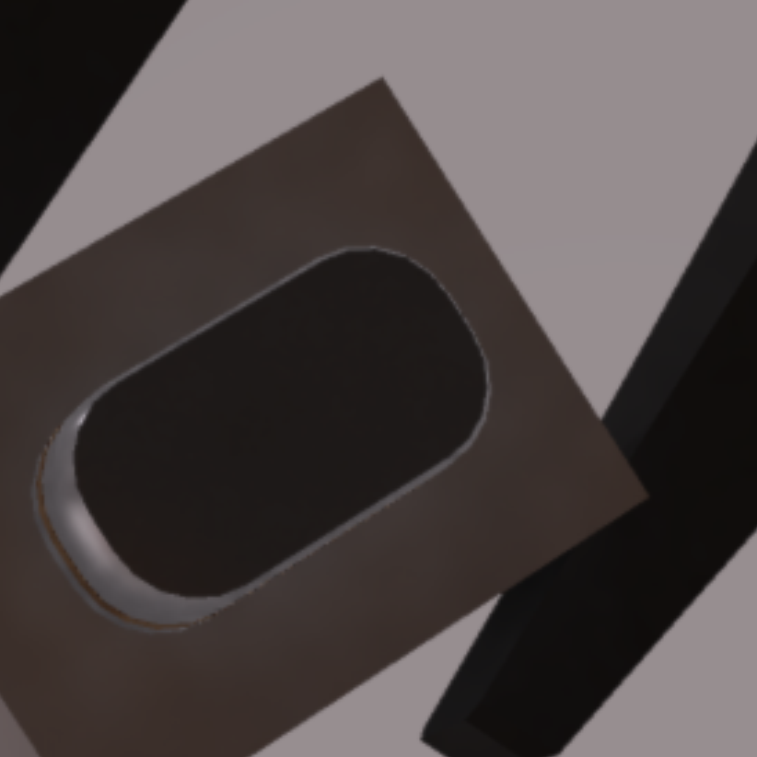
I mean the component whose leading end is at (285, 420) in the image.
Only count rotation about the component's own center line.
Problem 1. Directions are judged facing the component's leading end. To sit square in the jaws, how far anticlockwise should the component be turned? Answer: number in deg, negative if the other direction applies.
24
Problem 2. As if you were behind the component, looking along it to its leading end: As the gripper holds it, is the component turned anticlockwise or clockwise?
anticlockwise
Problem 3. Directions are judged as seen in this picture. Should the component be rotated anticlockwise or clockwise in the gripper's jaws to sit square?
anticlockwise
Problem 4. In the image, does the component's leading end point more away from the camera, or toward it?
toward
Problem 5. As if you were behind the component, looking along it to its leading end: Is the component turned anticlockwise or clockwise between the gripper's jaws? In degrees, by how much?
anticlockwise, 24°
